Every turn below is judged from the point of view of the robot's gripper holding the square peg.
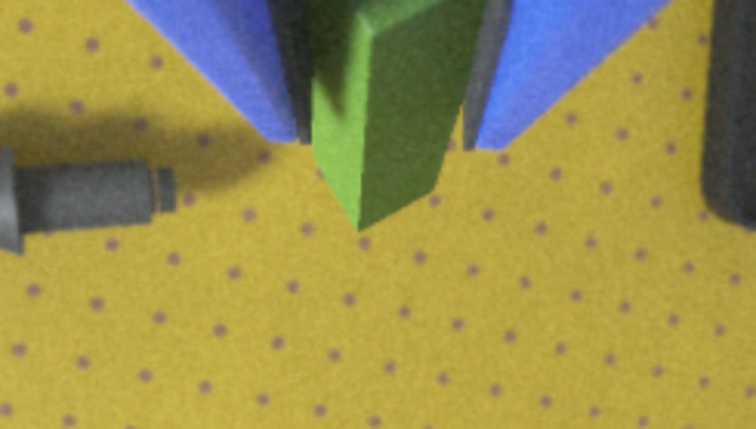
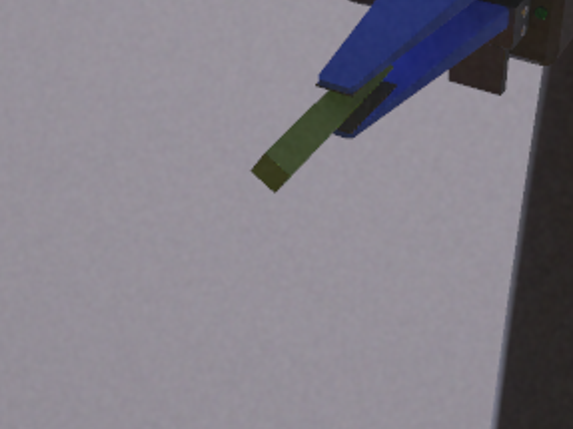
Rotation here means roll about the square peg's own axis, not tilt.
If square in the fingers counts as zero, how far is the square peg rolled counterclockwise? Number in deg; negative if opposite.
31.7

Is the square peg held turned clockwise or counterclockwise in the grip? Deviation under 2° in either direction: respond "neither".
counterclockwise

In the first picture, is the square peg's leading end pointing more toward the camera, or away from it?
away
